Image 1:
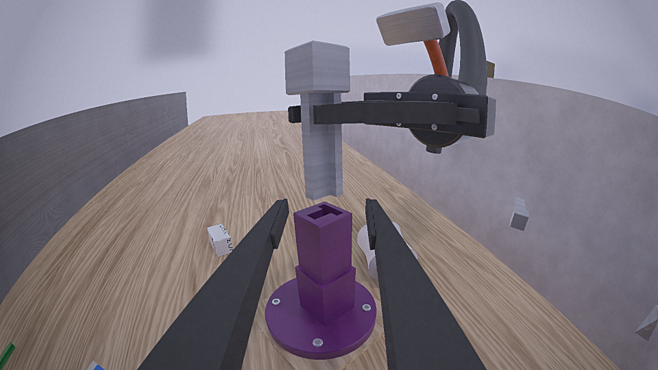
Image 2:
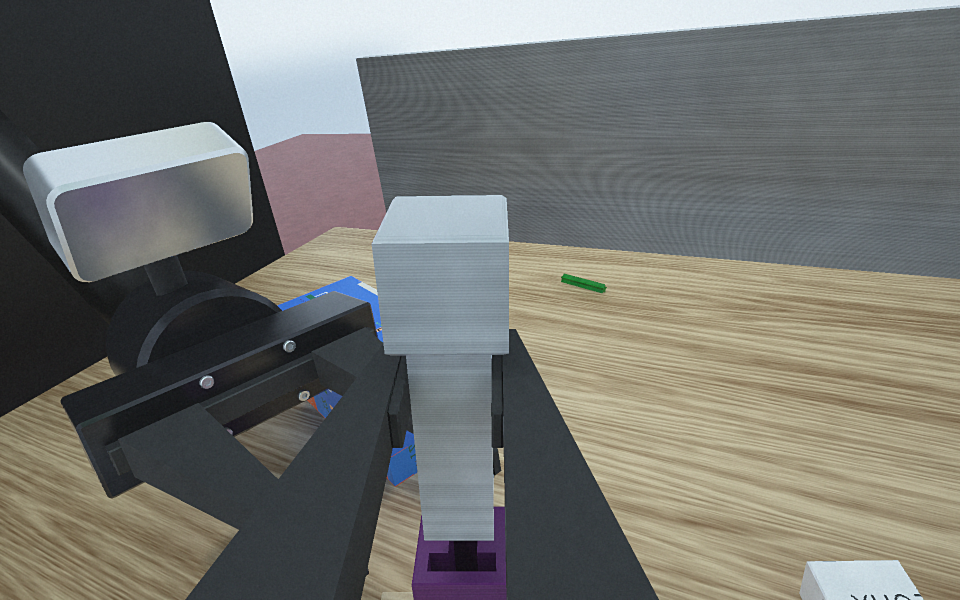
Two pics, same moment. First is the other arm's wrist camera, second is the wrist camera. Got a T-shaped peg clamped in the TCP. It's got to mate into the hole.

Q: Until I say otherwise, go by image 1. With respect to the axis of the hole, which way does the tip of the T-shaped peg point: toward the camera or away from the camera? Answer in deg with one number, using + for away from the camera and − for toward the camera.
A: -1
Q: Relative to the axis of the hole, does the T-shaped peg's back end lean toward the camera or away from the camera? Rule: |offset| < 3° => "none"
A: none
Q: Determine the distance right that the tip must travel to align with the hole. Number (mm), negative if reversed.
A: 0
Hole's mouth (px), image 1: (322, 212)
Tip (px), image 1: (321, 195)
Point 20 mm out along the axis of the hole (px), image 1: (321, 180)
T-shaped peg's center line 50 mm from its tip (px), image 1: (318, 104)
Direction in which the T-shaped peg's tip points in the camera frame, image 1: [0.02, 0.95, 0.33]
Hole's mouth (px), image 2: (463, 542)
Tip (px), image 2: (460, 512)
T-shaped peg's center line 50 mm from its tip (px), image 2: (452, 349)
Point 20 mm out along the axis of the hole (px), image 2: (458, 487)
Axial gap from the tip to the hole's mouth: 11 mm
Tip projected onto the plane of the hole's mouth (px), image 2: (463, 541)
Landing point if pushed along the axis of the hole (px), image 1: (322, 212)
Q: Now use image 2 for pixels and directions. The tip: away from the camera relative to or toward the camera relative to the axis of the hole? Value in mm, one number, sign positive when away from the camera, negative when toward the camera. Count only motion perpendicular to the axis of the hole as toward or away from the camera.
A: 0
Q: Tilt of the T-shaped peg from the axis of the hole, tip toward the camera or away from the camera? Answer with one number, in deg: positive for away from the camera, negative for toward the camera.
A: 0
